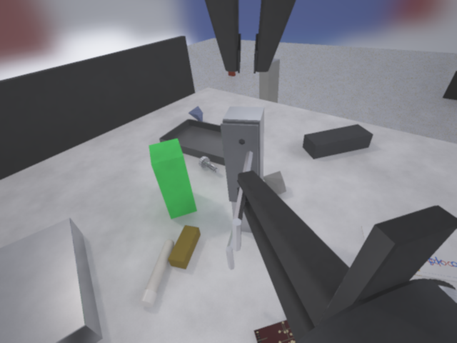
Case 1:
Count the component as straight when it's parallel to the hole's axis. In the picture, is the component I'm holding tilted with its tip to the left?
Yes
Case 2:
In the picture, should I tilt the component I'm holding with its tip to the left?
No
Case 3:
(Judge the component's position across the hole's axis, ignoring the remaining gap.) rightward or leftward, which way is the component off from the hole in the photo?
rightward
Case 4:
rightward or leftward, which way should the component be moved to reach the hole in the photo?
leftward
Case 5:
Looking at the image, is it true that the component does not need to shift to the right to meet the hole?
Yes
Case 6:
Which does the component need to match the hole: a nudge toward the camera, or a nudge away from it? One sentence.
It needs a nudge toward the camera.
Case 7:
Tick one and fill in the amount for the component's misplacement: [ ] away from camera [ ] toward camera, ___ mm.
Away from camera, 2 mm
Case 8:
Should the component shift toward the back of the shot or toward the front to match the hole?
Toward the front
